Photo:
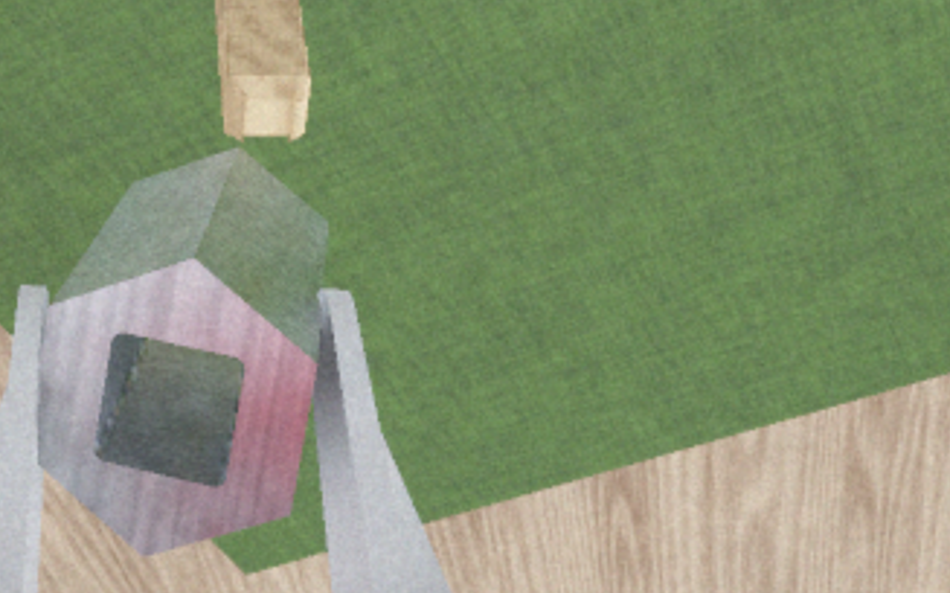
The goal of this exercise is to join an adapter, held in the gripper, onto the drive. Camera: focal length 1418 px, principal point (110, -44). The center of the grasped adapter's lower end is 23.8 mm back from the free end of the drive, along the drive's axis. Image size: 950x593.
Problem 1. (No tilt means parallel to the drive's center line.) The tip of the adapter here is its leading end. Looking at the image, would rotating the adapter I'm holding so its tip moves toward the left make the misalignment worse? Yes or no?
No

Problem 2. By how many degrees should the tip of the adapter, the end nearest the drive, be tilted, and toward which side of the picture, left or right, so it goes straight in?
6° to the left

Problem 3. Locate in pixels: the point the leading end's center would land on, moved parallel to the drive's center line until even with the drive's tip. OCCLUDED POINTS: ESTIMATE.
(210, 94)

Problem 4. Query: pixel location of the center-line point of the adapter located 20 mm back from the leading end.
(198, 321)

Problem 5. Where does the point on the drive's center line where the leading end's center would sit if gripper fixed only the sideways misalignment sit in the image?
(285, 280)

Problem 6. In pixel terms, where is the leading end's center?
(220, 256)

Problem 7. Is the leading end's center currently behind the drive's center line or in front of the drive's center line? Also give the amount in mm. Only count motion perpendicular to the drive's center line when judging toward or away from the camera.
in front, 4.4 mm

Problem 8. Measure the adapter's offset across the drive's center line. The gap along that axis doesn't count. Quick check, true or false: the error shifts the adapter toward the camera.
True

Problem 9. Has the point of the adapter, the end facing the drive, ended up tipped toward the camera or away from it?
Away from it

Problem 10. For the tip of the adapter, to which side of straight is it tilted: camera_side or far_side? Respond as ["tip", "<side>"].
["tip", "far_side"]

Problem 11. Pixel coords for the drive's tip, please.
(267, 118)

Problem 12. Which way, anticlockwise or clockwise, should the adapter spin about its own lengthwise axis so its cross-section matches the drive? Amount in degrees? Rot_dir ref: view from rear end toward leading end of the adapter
anticlockwise, 6°

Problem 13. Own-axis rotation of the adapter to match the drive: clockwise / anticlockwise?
anticlockwise
